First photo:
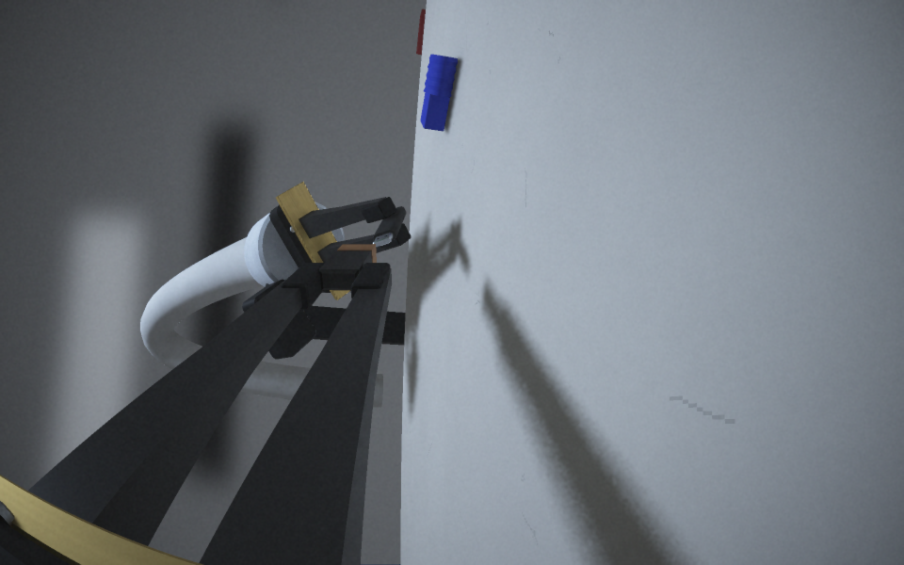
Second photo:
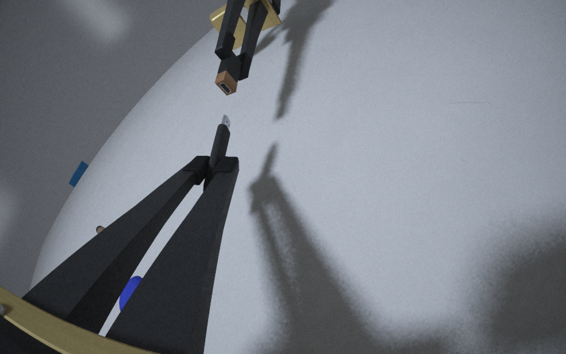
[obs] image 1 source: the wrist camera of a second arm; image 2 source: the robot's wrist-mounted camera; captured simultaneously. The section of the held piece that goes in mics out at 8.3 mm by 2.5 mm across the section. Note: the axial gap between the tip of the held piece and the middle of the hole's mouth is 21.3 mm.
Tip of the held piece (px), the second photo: (227, 118)
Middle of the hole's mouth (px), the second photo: (225, 88)
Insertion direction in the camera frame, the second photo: [0.02, -0.90, 0.44]
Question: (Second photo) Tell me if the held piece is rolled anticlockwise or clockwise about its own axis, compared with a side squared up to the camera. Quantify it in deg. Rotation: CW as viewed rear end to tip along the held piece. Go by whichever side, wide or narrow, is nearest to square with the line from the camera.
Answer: Anticlockwise, 25 deg
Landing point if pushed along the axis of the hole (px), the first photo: (372, 257)
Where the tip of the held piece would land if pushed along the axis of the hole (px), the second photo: (232, 91)
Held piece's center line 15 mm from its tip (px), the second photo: (221, 141)
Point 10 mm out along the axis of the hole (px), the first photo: (365, 245)
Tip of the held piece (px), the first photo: (381, 242)
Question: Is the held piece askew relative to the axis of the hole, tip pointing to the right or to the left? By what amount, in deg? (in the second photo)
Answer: Right, 3 deg
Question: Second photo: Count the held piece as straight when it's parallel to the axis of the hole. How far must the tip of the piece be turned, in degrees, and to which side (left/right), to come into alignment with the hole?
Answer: 3 degrees, left
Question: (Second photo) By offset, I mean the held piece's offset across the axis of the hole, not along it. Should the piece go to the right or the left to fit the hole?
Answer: It should go to the left.
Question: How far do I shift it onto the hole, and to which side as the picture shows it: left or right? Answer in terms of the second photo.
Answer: 4.6 mm to the left
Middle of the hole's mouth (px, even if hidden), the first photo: (359, 252)
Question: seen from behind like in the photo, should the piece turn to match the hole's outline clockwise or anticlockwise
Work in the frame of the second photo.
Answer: anticlockwise
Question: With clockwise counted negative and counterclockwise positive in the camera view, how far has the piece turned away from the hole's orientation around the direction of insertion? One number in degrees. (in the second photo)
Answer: -19°
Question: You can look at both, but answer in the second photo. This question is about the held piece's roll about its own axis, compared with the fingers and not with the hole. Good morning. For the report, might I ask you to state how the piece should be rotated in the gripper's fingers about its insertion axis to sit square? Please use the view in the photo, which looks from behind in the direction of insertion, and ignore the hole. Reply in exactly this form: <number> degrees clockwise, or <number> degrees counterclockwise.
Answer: 7 degrees clockwise
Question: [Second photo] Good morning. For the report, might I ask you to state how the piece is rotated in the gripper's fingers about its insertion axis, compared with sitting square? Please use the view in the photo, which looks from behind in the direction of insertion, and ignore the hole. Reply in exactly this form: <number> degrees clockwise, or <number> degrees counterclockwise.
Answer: 7 degrees counterclockwise
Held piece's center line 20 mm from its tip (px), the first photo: (389, 227)
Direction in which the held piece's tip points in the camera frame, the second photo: [0.10, -0.91, 0.39]
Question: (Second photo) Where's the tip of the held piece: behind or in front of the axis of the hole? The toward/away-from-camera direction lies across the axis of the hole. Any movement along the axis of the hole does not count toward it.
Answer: Behind
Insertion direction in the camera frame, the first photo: [-0.01, 0.35, -0.94]
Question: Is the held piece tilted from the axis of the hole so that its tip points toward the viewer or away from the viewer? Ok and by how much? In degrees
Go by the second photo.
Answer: Toward, 4 deg
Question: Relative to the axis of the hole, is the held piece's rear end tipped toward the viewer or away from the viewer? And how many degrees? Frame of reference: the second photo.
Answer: Away, 4 deg
